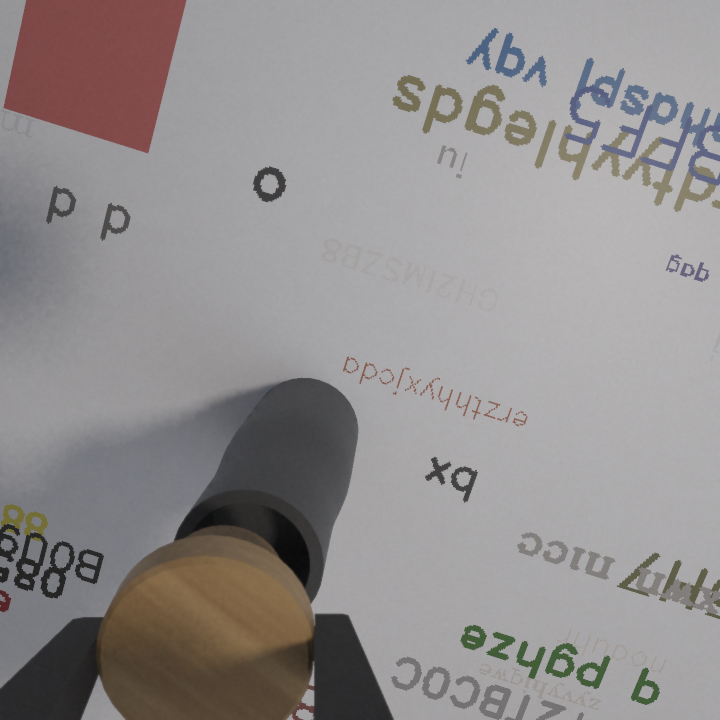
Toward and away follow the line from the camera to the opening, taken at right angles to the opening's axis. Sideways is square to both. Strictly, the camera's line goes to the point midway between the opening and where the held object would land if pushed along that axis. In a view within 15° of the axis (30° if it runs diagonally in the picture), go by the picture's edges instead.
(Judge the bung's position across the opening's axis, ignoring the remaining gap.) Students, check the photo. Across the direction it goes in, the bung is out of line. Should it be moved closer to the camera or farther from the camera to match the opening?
Closer
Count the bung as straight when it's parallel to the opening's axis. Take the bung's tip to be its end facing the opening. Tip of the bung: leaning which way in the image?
Left
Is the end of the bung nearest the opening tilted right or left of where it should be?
left
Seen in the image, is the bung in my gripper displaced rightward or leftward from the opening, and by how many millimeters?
Leftward, 3 mm
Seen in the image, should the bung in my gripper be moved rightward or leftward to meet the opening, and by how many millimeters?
Rightward, 3 mm
